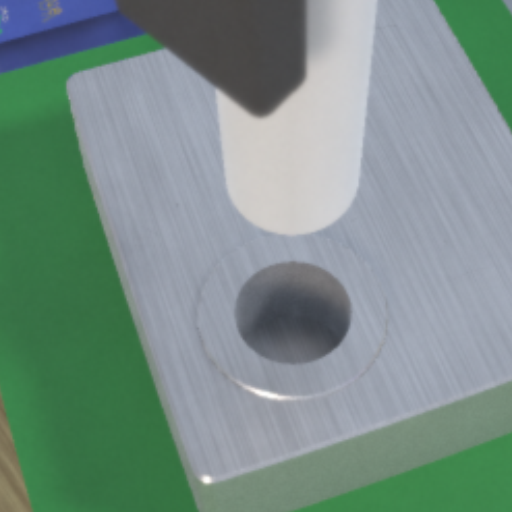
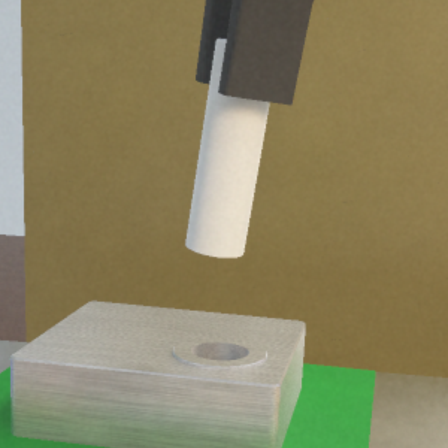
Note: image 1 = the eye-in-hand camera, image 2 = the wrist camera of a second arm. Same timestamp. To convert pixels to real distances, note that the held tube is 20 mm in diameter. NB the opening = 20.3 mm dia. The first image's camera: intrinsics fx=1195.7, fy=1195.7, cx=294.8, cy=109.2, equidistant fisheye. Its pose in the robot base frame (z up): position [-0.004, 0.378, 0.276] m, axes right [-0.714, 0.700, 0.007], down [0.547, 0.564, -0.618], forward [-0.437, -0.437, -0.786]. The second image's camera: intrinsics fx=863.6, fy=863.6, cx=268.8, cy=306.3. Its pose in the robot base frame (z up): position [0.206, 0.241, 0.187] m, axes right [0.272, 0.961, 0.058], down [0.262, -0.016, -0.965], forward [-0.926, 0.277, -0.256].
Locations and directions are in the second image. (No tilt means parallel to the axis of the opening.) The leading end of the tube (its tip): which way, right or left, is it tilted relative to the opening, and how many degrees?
Left, 7°
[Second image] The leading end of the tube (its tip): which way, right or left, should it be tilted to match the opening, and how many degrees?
Right, 7°
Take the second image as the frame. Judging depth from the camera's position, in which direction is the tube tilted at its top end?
Toward the camera's position
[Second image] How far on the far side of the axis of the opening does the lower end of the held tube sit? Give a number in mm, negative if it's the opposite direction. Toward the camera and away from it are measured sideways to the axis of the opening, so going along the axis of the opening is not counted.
2
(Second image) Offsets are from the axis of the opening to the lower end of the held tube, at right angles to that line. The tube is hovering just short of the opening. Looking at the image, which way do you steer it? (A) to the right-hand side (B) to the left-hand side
A
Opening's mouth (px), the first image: (293, 311)
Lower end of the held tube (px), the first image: (292, 174)
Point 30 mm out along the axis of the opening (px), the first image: (294, 217)
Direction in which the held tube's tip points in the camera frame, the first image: [0.00, 0.50, 0.86]
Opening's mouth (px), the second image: (220, 351)
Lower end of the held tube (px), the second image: (214, 248)
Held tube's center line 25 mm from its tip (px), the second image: (226, 176)
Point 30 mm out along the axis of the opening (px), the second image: (223, 267)
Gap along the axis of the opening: 36 mm
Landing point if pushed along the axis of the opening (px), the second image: (210, 349)
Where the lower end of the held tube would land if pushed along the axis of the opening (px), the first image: (291, 292)
